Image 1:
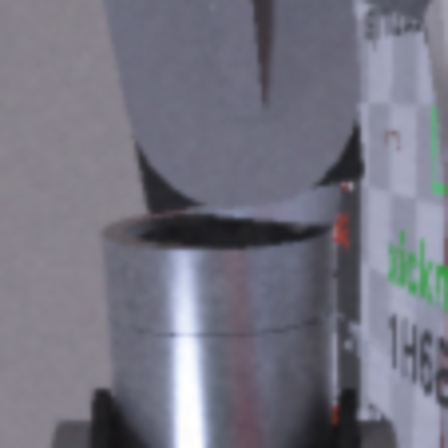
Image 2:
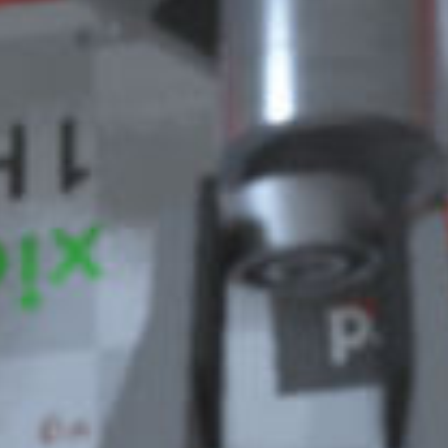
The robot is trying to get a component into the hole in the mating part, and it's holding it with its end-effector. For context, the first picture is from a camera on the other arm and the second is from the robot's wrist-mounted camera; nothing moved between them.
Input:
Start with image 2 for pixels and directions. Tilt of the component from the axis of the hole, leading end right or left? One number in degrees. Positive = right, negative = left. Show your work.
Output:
Leading end at x=296, y=204
10 mm back along its center line: x=309, y=291
If it were straight, that would be at x=296, y=287
The difference has a component of 12.0 px right
At about 9.38 px/mm, that's 12.0 / 9.38 = 1.3 mm
Its tail end leans asin(1.3 / 10) = 7° that way, so its leading end points left
Answer: -7
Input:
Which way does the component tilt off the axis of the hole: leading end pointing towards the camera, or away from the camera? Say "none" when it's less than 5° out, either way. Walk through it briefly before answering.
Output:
If it were straight, the component would be seen about 62° from end-on
It's seen about 69° from end-on
Its tail end leans 69 - 62 = 7° away from the camera, so its leading end points towards the camera
Answer: towards
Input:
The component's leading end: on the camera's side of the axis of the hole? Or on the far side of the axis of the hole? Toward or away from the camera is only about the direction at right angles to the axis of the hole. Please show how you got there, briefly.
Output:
Image 2: leading end at x=296, y=204, hole at x=333, y=173
Image 1: leading end at x=255, y=216, hole at x=217, y=227
Let g be the gap along the axis, d the offset away from image 2's camera, and s the offset to the right in image 2
s ≈ -4.1 mm
In image 2 it looks 3.3 mm out along the axis: 0.87 g + 0.5 d + 0.01 s = 3.3
In image 1 it looks 4.0 mm across the axis (right is positive): 1.0 d - 0.04 s = 4.0
Solving: g = 1.6 mm, d = 3.8 mm
Answer: far side
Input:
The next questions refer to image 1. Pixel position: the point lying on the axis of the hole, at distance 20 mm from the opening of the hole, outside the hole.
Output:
x=210, y=27
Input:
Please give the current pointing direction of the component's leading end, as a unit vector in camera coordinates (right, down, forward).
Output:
[-0.09, 0.96, 0.26]
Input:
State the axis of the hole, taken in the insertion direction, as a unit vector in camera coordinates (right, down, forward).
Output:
[0.03, 0.92, 0.39]
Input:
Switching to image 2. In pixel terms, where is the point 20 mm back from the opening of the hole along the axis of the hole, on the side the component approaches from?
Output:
x=336, y=346
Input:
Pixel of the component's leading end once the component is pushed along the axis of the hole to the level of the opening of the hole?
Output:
x=296, y=191
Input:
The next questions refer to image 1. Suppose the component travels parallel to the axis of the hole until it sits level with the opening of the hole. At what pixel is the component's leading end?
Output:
x=255, y=232
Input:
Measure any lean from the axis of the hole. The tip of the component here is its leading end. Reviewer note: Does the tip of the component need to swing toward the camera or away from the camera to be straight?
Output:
The tip needs to swing 8° away from the camera.
